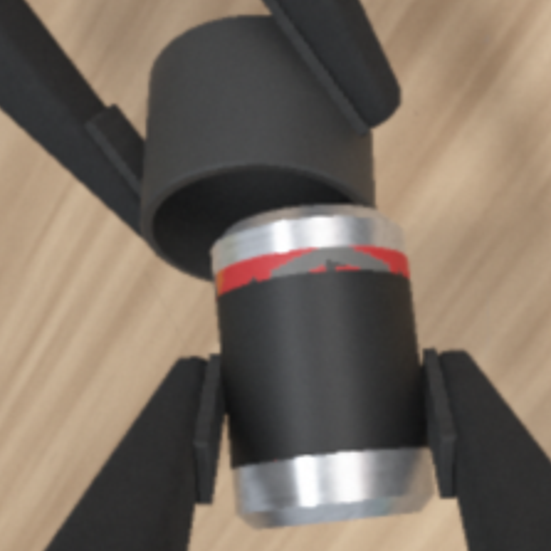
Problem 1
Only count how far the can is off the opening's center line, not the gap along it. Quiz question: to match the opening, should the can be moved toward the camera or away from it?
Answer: Away from it

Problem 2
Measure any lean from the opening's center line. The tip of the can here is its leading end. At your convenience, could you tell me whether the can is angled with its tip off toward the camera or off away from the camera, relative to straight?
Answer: Toward

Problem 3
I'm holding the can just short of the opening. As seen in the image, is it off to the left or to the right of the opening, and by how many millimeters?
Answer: To the right, 6.1 mm

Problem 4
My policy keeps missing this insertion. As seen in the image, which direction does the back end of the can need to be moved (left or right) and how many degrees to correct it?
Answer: Left, 5 degrees
